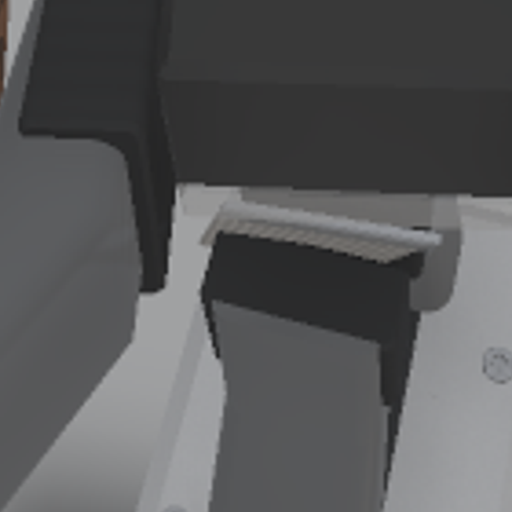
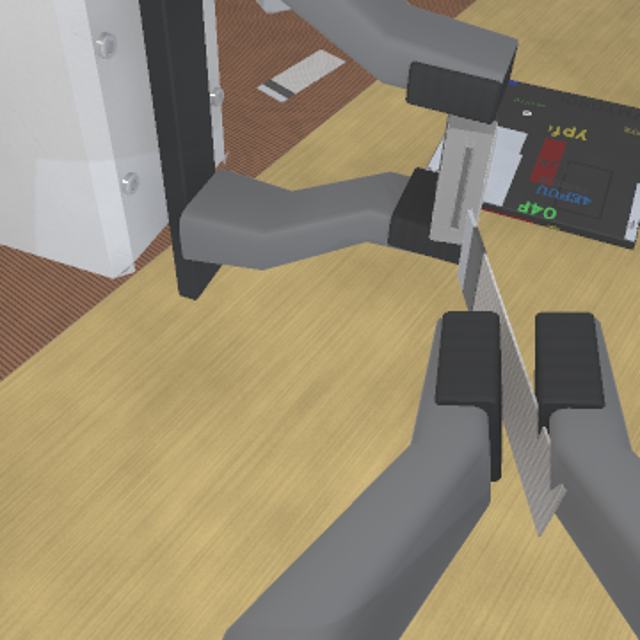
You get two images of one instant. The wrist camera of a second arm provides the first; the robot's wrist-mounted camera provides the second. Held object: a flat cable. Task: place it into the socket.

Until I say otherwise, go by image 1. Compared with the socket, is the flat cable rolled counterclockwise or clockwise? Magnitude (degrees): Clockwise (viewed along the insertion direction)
4 degrees counterclockwise

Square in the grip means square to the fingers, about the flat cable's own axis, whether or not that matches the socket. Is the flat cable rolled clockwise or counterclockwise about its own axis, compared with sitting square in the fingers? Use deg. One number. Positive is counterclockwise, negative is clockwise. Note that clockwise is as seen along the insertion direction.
-10

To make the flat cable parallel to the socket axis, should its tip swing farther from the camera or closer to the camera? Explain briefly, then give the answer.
Tip at x=332, y=220
20 mm back along its center line: x=307, y=237
If it were straight, that would be at x=334, y=305
The difference has a component of 62.1 px farther from the camera
At about 9.46 px/mm, that's 62.1 / 9.46 = 6.6 mm
Its back end leans asin(6.6 / 20) = 19° that way, so its tip points closer to the camera
Final answer: farther

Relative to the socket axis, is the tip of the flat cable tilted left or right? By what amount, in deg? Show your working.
Tip at x=332, y=220
20 mm back along its center line: x=307, y=237
If it were straight, that would be at x=334, y=305
The difference has a component of 26.8 px left
At about 9.74 px/mm, that's 26.8 / 9.74 = 2.8 mm
Its back end leans asin(2.8 / 20) = 8° that way, so its tip points right
Final answer: 8 degrees right

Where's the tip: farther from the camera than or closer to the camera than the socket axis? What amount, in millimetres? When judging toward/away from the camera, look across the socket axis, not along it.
1.6 mm farther

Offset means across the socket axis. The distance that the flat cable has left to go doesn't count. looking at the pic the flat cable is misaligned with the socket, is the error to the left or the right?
to the left

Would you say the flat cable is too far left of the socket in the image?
Yes
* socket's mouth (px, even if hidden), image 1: x=354, y=171
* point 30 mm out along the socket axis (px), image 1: x=354, y=308
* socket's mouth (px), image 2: x=461, y=190
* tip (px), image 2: x=464, y=244
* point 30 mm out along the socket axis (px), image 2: x=451, y=299
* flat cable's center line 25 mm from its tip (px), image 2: x=501, y=360
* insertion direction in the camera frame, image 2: [0.10, -0.64, 0.76]
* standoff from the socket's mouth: 13.4 mm
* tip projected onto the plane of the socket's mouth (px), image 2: x=467, y=199
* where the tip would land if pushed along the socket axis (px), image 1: x=330, y=153

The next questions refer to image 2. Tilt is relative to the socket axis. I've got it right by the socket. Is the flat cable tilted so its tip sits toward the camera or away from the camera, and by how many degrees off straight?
Tip toward the camera, 11°

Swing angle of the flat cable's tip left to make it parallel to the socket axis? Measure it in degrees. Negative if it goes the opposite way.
-18

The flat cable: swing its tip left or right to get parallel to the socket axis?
right
